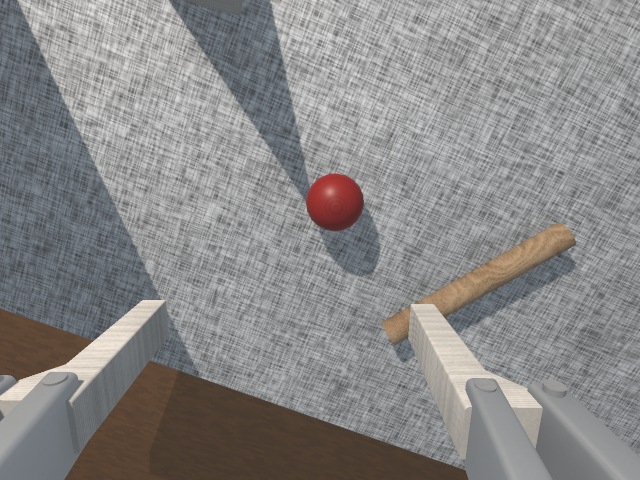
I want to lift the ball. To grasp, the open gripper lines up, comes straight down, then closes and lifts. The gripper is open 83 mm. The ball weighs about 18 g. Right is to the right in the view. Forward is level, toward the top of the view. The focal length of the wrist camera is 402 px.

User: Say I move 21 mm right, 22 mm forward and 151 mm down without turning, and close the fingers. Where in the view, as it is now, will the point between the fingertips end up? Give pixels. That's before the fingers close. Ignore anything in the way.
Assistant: (335, 194)

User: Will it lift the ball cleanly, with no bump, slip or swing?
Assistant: Yes.

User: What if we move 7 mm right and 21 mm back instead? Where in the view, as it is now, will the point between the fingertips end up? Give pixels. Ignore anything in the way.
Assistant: (308, 373)

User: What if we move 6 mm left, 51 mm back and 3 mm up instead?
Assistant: (273, 449)
